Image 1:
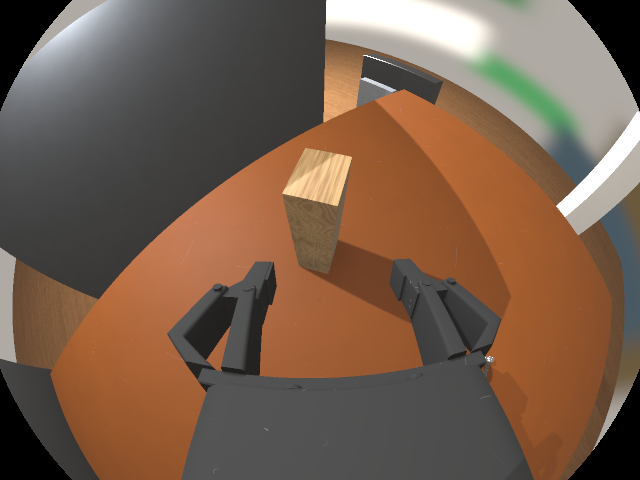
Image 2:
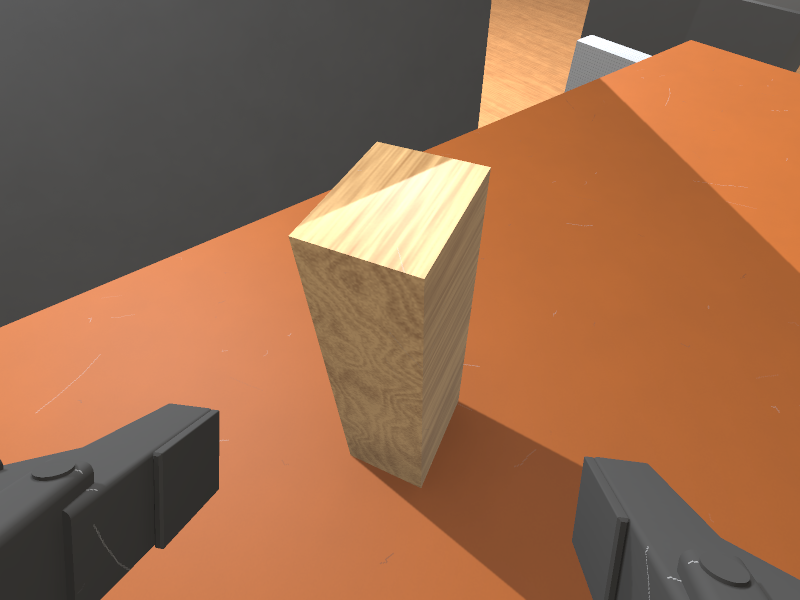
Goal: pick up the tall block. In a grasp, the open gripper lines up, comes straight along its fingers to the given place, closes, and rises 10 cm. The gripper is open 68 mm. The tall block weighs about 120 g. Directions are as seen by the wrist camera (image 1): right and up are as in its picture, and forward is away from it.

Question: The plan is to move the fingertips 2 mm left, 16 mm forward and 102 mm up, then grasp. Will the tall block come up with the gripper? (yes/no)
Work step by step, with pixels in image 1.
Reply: Open fingertips: [281, 125] and [375, 126]
Their height above the table: 143 mm
Way in: clear.
Between the pads: nothing. They close 11 mm to the side of it.
Answer: no

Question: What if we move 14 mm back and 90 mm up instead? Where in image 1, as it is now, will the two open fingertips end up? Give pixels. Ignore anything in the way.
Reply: [275, 116] and [391, 119]

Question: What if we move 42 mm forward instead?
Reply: [287, 265] and [374, 264]

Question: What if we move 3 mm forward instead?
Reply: [276, 272] and [389, 270]

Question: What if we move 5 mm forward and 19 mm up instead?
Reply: [276, 241] and [388, 240]
